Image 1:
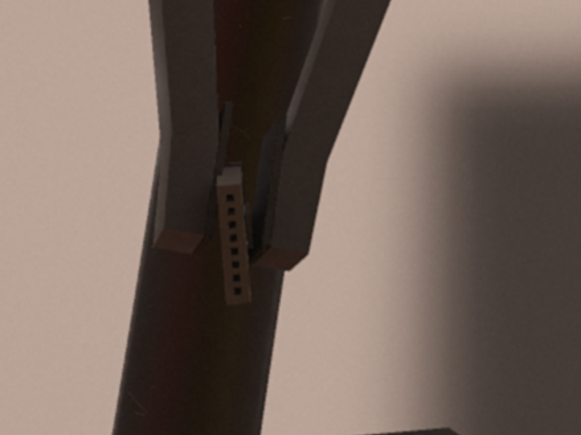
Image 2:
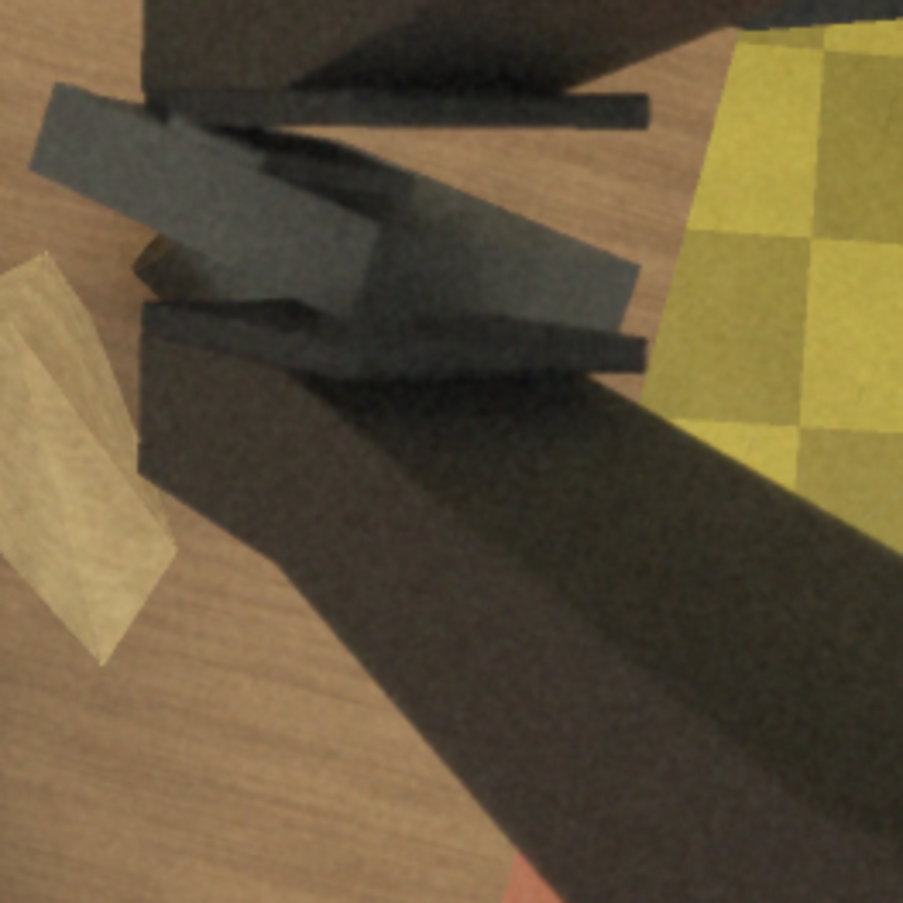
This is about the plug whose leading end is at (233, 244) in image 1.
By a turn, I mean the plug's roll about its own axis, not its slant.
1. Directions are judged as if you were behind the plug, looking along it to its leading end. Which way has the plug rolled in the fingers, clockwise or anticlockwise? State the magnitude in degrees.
clockwise, 17 degrees
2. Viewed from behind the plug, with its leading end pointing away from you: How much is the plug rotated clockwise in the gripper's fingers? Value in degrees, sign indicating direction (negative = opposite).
17
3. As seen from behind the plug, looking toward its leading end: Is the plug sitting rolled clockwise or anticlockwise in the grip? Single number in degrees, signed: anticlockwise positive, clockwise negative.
-17
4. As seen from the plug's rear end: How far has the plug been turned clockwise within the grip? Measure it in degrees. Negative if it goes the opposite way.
17
